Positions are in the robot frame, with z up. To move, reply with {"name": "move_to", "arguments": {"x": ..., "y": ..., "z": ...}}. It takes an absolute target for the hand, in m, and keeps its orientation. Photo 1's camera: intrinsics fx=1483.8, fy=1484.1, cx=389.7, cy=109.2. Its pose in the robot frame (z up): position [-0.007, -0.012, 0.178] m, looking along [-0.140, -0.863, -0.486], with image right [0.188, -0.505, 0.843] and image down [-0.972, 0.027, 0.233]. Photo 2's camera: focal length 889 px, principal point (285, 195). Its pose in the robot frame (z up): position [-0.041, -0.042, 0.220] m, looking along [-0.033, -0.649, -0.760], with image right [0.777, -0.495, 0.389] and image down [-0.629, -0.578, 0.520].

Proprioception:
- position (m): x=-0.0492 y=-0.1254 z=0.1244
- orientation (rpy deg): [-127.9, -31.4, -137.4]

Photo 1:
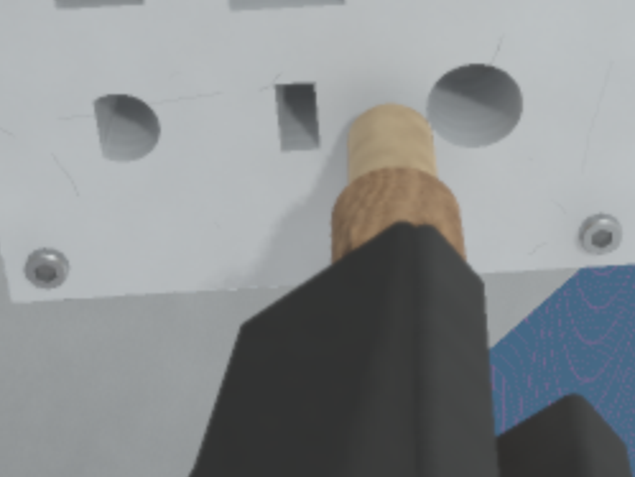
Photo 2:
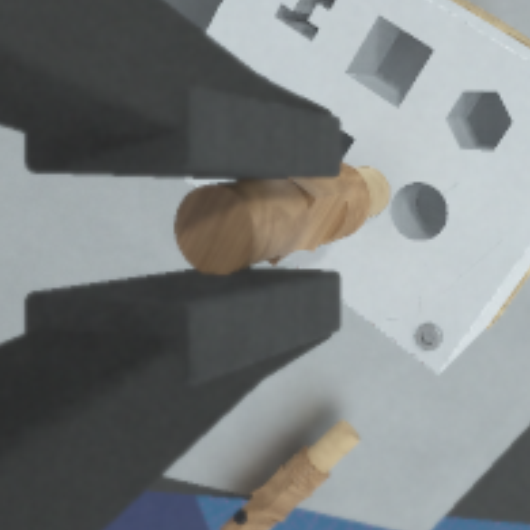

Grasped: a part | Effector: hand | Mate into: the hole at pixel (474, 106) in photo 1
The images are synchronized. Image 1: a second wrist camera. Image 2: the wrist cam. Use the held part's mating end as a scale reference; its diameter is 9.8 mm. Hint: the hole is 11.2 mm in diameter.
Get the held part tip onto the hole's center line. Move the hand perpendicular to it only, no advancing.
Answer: {"name": "move_to", "arguments": {"x": -0.0450, "y": -0.1296, "z": 0.1326}}

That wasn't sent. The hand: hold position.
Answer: {"name": "move_to", "arguments": {"x": -0.0492, "y": -0.1254, "z": 0.1244}}
